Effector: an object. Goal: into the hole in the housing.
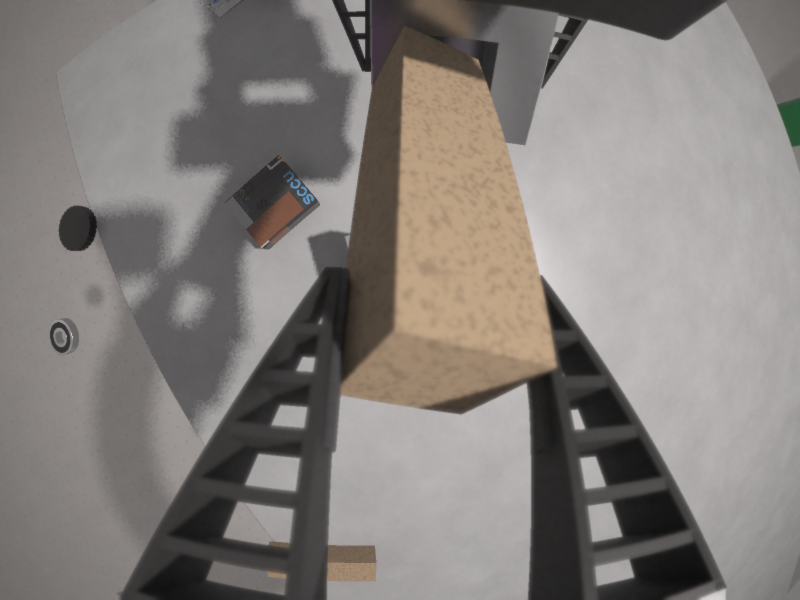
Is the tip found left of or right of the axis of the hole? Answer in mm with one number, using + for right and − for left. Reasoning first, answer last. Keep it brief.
Tip at (423, 73), hole at (448, 77)
Gap along the axis ≈ 0.8 mm
Pushed straight in, it lands at (423, 73)
Its miss has a component of 24.0 px left
Scale that way ≈ 2.96 px/mm
Offset = 24.0 / 2.96 = 8.1 mm
Answer: -8.1

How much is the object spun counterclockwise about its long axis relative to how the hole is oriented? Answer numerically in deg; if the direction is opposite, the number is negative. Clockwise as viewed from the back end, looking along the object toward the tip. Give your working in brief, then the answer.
Across its tip, its midline runs from (387, 58) to (458, 89)
Matched to the hole, that would run from (383, 72) to (463, 76)
So it's rolled about 23° clockwise
Answer: -23

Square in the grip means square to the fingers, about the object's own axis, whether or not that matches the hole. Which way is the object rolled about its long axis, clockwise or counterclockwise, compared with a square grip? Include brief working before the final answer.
Across its tip, its midline runs from (387, 58) to (458, 89)
Square in the fingers, that would run from (383, 72) to (463, 76)
So it's rolled about 24° clockwise
Answer: Clockwise

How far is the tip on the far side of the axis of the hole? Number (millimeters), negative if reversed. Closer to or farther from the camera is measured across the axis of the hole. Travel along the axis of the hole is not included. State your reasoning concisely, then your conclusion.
Tip at (423, 73), hole at (448, 77)
Gap along the axis ≈ 0.8 mm
Pushed straight in, it lands at (423, 73)
Its miss has a component of 5.6 px toward the camera
Scale that way ≈ 2.57 px/mm
Offset = 5.6 / 2.57 = 2.2 mm
Answer: -2.2

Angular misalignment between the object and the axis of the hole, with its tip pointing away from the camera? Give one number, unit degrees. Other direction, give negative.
-2

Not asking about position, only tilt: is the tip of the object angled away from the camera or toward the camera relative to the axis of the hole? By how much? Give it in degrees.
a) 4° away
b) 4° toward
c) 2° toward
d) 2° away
c

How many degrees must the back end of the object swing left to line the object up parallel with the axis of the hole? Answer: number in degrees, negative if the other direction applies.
1

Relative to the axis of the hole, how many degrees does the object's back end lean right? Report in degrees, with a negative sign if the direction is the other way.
1

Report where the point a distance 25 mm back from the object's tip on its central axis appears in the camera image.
(426, 109)

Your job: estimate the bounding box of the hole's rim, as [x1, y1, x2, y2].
[402, 34, 498, 118]

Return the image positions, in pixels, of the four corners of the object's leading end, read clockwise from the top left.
(404, 25), (478, 60), (440, 117), (371, 89)

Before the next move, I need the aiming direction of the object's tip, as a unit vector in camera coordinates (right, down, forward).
[0.03, -0.85, 0.52]

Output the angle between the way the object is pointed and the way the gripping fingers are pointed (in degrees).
0

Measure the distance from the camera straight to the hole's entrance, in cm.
14.3 cm

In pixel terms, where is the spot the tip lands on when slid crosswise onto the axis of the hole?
(448, 78)

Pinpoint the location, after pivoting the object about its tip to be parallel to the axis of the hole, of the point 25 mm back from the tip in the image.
(423, 107)
